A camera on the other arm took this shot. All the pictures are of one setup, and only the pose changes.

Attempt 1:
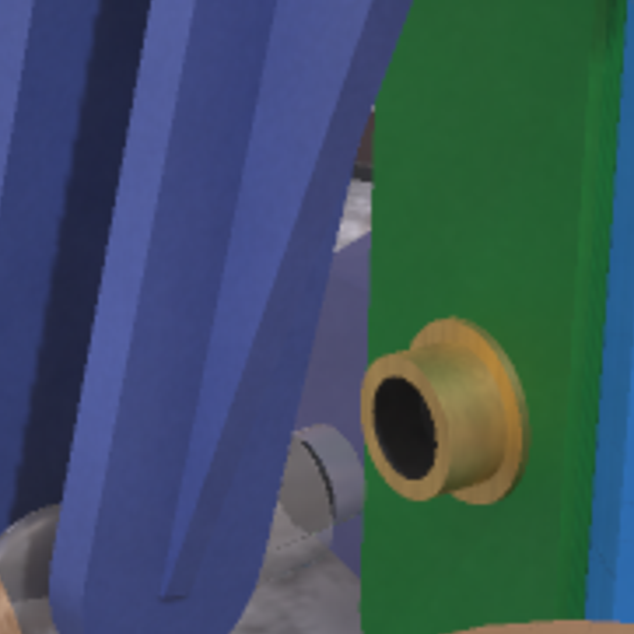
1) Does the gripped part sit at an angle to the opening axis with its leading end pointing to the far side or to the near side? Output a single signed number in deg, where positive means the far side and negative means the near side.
-3
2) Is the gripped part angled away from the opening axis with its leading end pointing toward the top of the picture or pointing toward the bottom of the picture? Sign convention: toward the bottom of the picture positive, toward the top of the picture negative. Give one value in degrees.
-6
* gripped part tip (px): (337, 469)
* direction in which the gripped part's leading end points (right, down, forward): [0.85, -0.31, 0.43]

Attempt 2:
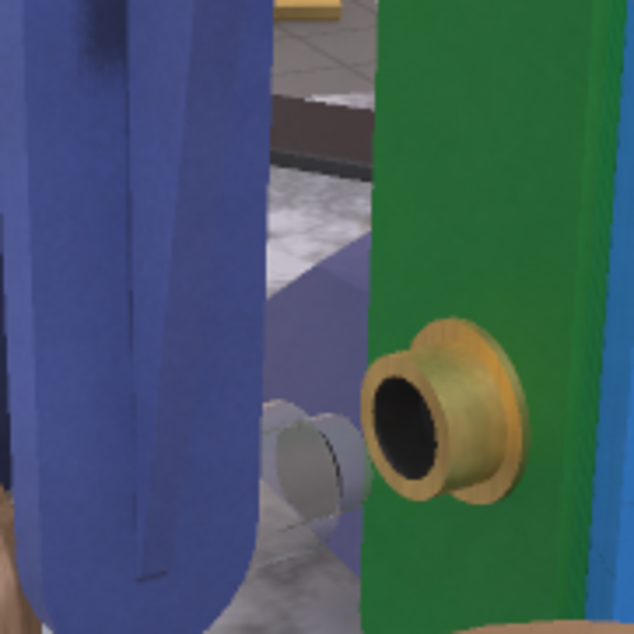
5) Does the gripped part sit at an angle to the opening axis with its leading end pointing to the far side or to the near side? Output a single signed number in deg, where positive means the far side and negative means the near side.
1
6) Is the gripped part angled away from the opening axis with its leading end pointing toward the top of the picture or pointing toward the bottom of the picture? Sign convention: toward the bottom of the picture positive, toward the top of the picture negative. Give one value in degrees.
-1
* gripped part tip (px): (343, 460)
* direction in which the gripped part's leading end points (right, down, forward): [0.84, -0.21, 0.49]

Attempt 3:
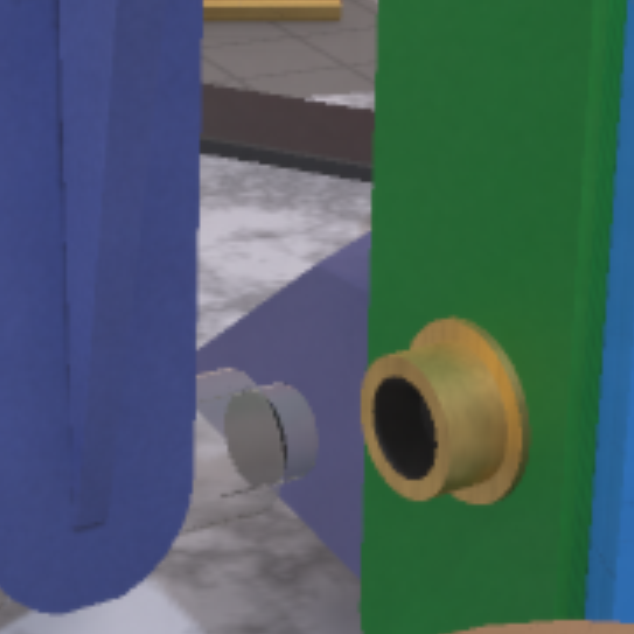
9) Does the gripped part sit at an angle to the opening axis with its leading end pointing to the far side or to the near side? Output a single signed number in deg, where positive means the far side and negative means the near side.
1
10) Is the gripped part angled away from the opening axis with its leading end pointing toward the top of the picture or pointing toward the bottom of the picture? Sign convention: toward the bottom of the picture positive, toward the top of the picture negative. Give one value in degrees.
1
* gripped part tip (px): (291, 430)
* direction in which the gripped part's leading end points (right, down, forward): [0.86, -0.18, 0.48]

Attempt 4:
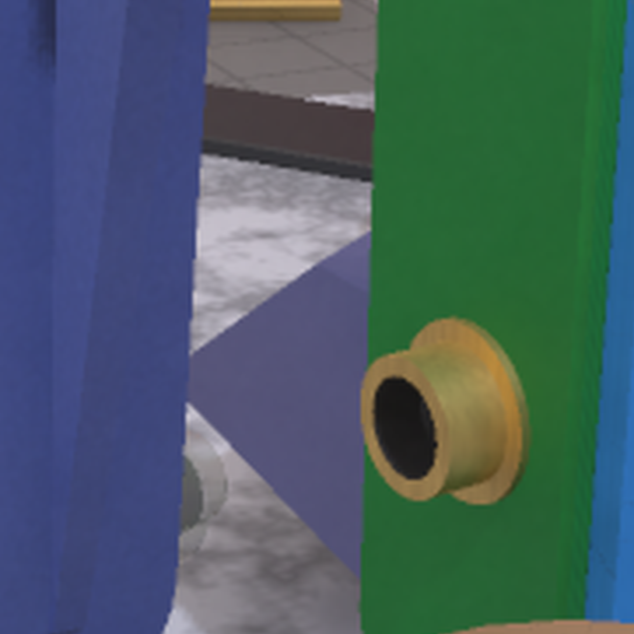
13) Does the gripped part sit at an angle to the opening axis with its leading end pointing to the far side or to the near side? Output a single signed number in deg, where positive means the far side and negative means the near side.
15
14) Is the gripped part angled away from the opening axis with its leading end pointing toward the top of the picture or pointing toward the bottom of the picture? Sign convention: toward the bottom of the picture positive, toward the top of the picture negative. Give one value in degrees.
-7
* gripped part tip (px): (191, 473)
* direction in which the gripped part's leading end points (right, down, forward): [0.67, -0.26, 0.69]

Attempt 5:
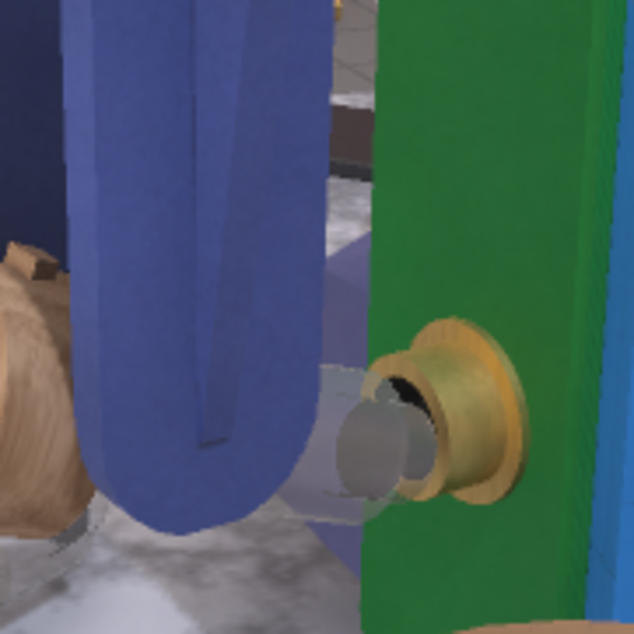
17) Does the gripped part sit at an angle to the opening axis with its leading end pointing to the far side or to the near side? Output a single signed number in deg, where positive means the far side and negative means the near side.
9
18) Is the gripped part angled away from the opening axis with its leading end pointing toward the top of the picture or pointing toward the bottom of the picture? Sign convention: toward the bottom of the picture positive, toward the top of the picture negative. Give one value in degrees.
18
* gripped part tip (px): (405, 454)
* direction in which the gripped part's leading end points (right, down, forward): [0.83, 0.13, 0.55]

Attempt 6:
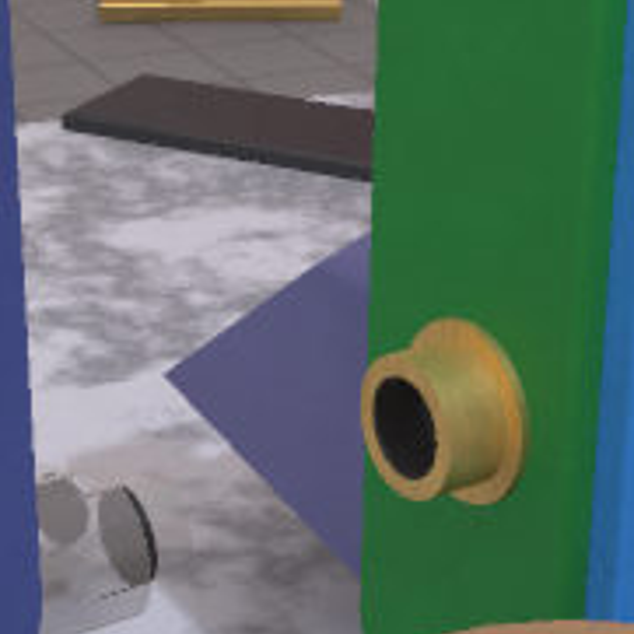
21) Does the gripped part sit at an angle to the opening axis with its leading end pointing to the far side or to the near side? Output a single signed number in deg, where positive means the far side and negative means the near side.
-2
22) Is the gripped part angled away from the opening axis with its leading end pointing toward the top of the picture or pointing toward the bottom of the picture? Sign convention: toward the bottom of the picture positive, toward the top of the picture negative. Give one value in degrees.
-2
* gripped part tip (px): (166, 523)
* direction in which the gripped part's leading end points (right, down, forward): [0.87, -0.24, 0.44]

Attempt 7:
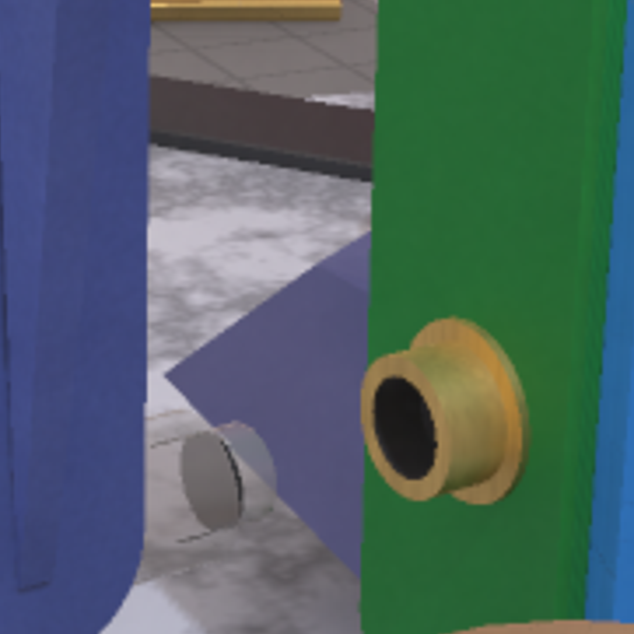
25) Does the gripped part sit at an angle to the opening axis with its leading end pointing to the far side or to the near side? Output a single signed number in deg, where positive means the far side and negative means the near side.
0
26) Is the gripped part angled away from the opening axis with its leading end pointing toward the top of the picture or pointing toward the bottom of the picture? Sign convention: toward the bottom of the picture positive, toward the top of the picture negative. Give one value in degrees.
0
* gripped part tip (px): (249, 470)
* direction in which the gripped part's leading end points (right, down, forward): [0.86, -0.20, 0.47]

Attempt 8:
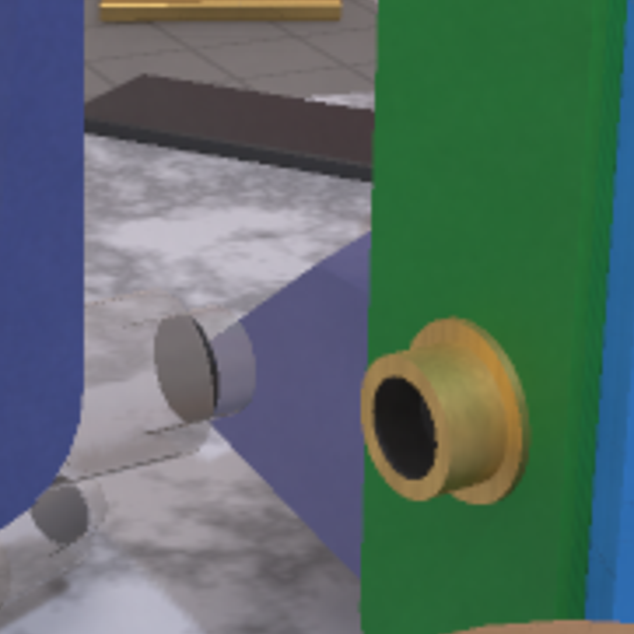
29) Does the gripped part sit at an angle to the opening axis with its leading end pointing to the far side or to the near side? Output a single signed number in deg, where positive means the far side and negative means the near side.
-2
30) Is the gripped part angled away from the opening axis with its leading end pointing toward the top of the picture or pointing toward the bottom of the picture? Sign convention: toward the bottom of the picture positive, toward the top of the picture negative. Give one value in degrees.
1
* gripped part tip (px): (228, 358)
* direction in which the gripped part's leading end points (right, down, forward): [0.87, -0.19, 0.45]
